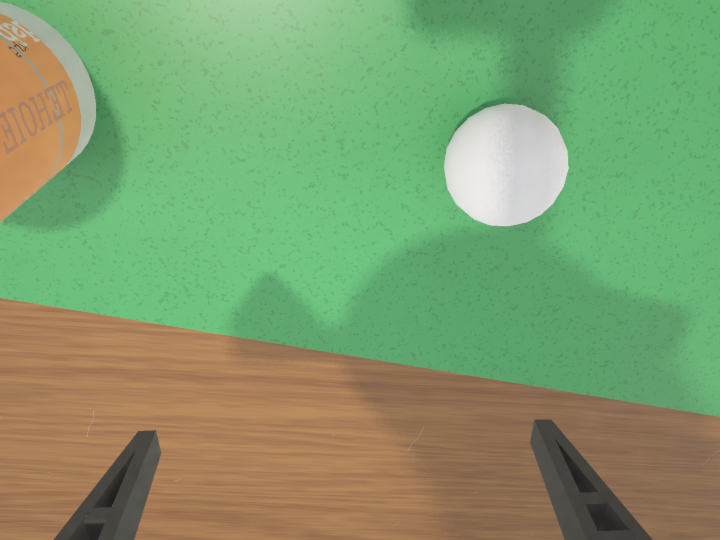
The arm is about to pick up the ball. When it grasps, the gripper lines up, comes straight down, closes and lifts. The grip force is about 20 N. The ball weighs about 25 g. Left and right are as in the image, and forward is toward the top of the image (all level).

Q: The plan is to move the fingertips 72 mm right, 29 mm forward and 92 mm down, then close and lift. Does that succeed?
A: Yes

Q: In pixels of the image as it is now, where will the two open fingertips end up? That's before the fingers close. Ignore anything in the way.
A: (418, 182) and (667, 178)

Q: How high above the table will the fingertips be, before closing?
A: 26 mm

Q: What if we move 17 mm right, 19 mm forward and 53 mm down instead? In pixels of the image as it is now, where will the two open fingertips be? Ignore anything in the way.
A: (252, 264) and (547, 258)

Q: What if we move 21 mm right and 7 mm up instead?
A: (244, 463) and (631, 452)

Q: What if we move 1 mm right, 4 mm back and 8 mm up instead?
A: (155, 478) and (542, 467)

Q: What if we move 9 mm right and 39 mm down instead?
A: (222, 342) and (522, 335)

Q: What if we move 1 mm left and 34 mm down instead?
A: (186, 354) and (495, 346)

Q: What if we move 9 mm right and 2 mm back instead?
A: (199, 445) and (568, 435)
